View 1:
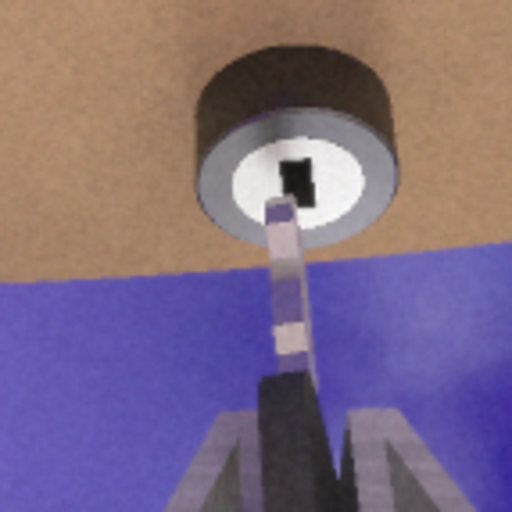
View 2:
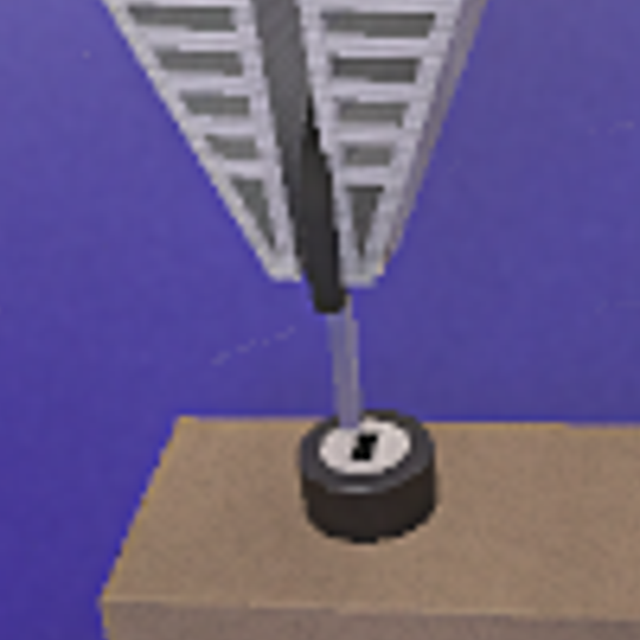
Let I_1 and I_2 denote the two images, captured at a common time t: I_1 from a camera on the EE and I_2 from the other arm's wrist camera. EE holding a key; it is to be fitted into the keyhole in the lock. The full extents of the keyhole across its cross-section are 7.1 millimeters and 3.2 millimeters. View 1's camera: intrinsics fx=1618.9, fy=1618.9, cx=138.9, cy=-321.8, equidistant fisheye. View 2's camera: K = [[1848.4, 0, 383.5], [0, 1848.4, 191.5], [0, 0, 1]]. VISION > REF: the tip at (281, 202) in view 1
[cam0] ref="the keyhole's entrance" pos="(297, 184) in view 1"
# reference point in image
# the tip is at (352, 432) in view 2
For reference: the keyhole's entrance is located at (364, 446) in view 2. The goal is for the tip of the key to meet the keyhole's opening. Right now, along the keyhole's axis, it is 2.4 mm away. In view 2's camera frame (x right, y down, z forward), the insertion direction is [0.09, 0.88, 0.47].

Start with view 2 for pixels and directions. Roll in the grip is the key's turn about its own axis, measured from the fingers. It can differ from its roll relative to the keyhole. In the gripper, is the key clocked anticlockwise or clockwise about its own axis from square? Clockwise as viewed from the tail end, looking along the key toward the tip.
anticlockwise
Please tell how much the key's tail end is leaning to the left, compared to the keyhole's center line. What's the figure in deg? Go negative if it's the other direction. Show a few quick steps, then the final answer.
Tip at (352, 432)
30 mm back along its center line: (334, 253)
If it were straight, that would be at (329, 250)
The difference has a component of 4.4 px to the right
At about 7.45 px/mm, that's 4.4 / 7.45 = 0.6 mm
Its tail end leans asin(0.6 / 30) = 1° that way, so its tip points to the left
So: -1
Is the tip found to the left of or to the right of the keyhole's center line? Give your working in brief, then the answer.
Tip at (352, 432), keyhole at (364, 446)
Gap along the axis ≈ 2.4 mm
Pushed straight in, it lands at (353, 445)
Its miss has a component of 10.8 px to the left
Scale that way ≈ 7.01 px/mm
Offset = 10.8 / 7.01 = 1.5 mm
So: left
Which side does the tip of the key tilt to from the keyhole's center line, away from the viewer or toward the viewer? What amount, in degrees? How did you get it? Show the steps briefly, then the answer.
If it were straight, the key would be seen about 55° from end-on
It's seen about 53° from end-on
Its tail end leans 55 - 53 = 2° toward the viewer, so its tip points away from the viewer
So: away, 2°
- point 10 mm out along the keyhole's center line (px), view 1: (302, 261)
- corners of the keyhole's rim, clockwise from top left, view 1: (278, 160), (311, 157), (316, 208), (283, 211)
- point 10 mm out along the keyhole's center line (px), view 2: (357, 388)
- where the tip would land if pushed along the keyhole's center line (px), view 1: (280, 185)
